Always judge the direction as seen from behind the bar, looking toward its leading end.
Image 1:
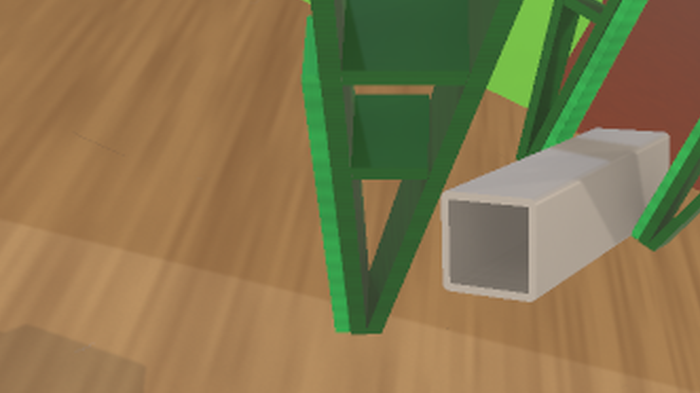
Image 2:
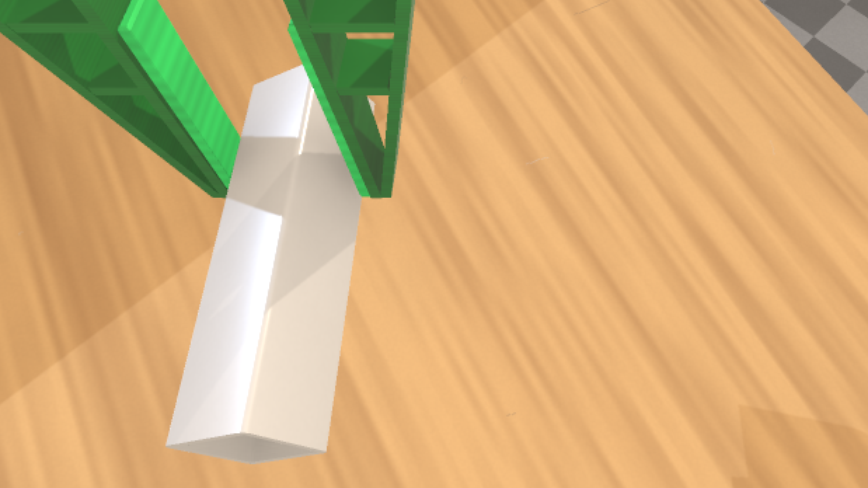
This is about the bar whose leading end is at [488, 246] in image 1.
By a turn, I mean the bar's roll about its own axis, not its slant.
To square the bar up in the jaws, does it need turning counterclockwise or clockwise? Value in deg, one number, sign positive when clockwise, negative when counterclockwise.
-28.3
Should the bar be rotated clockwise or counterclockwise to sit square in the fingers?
counterclockwise
